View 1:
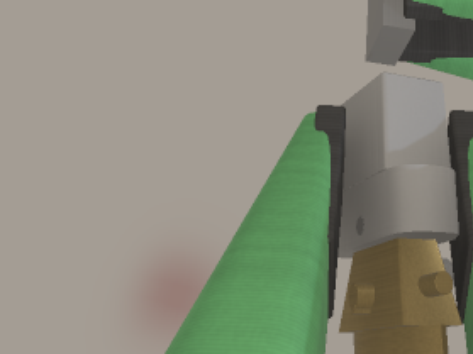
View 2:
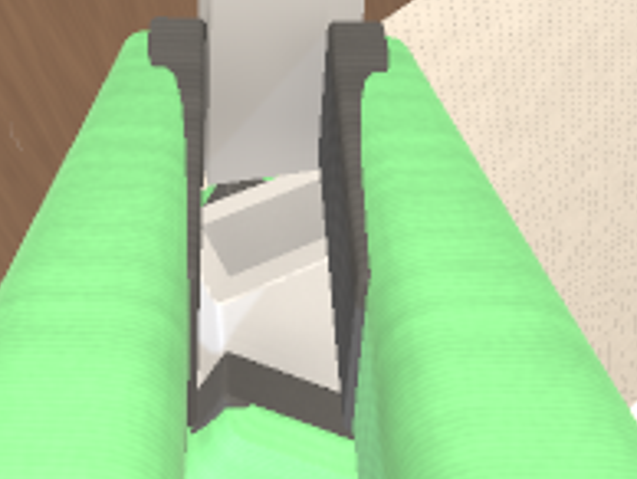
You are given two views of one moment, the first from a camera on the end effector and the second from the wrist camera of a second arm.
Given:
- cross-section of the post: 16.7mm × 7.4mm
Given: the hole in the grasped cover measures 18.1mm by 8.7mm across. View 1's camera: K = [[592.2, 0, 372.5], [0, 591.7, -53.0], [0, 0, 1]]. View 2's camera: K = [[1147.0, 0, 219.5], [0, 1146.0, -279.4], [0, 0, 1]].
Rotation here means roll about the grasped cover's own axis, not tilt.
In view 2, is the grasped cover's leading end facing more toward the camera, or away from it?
toward
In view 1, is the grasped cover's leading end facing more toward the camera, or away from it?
away
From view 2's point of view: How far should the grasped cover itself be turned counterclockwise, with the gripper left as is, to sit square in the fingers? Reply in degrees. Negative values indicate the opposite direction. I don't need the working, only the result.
-25
